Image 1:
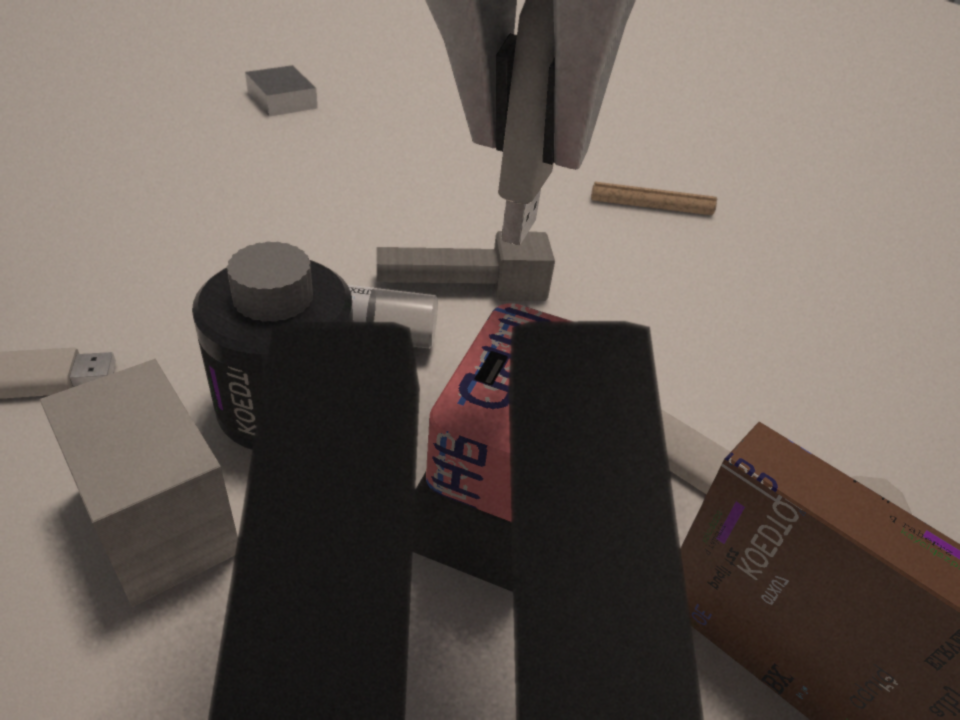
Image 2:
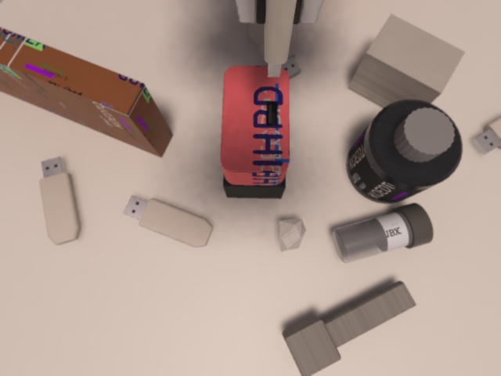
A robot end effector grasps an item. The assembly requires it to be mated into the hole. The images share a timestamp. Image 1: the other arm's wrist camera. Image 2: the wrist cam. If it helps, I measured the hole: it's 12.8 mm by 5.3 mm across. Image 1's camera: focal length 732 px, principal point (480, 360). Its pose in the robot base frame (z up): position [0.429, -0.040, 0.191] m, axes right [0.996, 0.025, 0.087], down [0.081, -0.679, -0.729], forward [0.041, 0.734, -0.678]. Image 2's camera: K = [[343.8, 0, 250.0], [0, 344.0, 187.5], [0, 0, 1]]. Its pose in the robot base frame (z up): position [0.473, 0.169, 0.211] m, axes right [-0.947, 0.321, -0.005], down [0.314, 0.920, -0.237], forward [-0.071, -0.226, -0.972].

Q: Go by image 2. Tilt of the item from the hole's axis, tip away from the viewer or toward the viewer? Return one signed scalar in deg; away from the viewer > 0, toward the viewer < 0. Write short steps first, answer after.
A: Tip at (273, 62)
20 mm back along its center line: (277, 23)
If it were straight, that would be at (277, 24)
The difference has a component of 0.5 px away from the viewer
At about 2.8 px/mm, that's 0.5 / 2.8 = 0.2 mm
Its tail end leans asin(0.2 / 20) = 1° that way, so its tip points toward the viewer
So: -1

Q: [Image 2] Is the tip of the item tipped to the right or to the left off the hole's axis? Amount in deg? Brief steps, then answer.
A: Tip at (273, 62)
20 mm back along its center line: (277, 23)
If it were straight, that would be at (277, 24)
The difference has a component of 0.4 px to the left
At about 3.26 px/mm, that's 0.4 / 3.26 = 0.1 mm
Its tail end leans asin(0.1 / 20) = 0° that way
So: 0°

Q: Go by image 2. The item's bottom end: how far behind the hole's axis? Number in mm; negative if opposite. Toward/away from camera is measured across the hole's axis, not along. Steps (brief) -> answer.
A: Image 2: tip at (273, 62), hole at (272, 113)
Image 1: tip at (518, 230), hole at (491, 367)
Let g be the gap along the axis, d the offset away from image 2's camera, and s the offset to the right in image 2
s ≈ -1.6 mm
In image 2 it looks 17.9 mm out along the axis: 0.44 g + 0.9 d + 0.01 s = 17.9
In image 1 it looks 31.7 mm out along the axis: 0.73 g - 0.64 d + 0.24 s = 31.7
Solving: g = 43.0 mm, d = -1.1 mm
So: -1.1

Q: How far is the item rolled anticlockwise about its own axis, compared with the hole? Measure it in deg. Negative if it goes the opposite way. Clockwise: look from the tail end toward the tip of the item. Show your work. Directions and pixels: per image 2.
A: Across its tip, its midline runs from (267, 62) to (280, 62)
Matched to the hole, that would run from (267, 62) to (280, 62)
So it's rolled about 0°
So: 0
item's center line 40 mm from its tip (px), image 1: (545, 52)
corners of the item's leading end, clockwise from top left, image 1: (518, 215), (536, 220), (519, 246), (500, 240)
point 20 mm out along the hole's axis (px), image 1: (499, 309)
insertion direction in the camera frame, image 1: [-0.09, 0.73, 0.68]
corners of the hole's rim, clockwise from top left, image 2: (266, 101), (277, 101), (277, 125), (266, 125)
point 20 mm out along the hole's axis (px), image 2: (274, 92)
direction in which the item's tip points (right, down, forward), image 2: [0.01, 0.25, 0.97]
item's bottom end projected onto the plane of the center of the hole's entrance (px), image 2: (268, 115)
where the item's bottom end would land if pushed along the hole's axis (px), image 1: (498, 367)

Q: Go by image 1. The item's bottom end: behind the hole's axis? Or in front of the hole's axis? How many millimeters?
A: behind, 0.5 mm

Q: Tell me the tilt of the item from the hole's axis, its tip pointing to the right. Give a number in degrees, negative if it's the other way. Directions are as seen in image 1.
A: 0
